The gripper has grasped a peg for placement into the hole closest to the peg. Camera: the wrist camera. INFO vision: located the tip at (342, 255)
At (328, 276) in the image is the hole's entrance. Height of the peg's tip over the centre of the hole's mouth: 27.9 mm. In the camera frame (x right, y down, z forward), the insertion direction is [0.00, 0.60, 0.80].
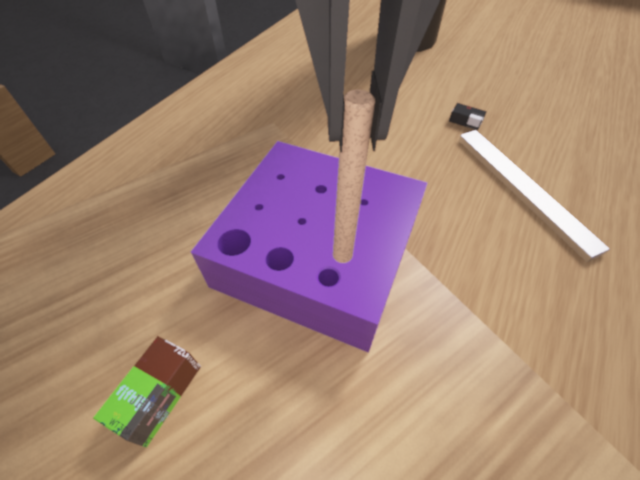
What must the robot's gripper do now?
Shift the peg 6.6 mm to the left and 4.7 mm further from the camera. Then push it straight in.
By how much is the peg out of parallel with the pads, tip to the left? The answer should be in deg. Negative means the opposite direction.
1
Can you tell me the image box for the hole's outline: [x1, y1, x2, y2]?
[317, 267, 339, 285]
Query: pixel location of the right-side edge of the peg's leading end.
(350, 256)
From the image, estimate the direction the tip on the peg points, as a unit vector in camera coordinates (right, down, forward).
[-0.01, 0.60, 0.80]
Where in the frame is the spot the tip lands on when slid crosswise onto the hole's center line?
(329, 246)
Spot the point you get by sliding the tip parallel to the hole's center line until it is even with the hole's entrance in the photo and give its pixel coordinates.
(340, 284)
